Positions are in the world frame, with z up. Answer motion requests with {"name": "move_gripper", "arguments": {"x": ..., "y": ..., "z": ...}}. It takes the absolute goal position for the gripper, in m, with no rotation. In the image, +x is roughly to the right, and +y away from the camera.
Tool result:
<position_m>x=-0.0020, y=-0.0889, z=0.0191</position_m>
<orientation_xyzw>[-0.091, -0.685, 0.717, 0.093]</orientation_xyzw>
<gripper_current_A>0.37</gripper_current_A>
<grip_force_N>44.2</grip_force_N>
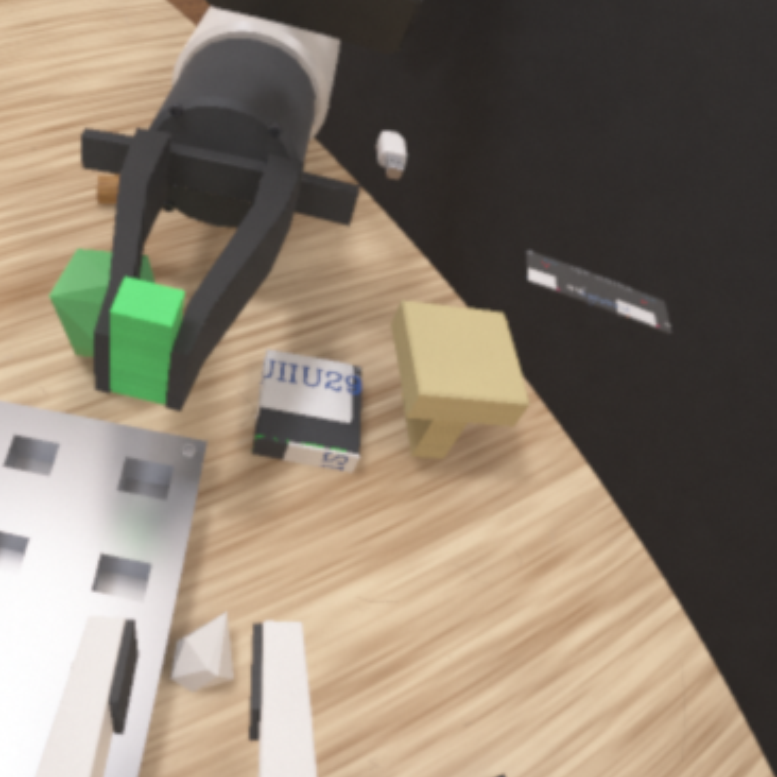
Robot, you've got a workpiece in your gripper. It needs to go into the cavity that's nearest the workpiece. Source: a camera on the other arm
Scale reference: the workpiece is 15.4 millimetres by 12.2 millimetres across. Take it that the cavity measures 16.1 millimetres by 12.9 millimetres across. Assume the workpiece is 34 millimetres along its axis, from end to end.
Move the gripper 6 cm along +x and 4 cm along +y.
{"name": "move_gripper", "arguments": {"x": 0.0580, "y": -0.0489, "z": 0.0191}}
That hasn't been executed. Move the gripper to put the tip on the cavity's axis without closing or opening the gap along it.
{"name": "move_gripper", "arguments": {"x": 0.0000, "y": -0.0963, "z": 0.0191}}
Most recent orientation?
[-0.091, -0.685, 0.717, 0.093]
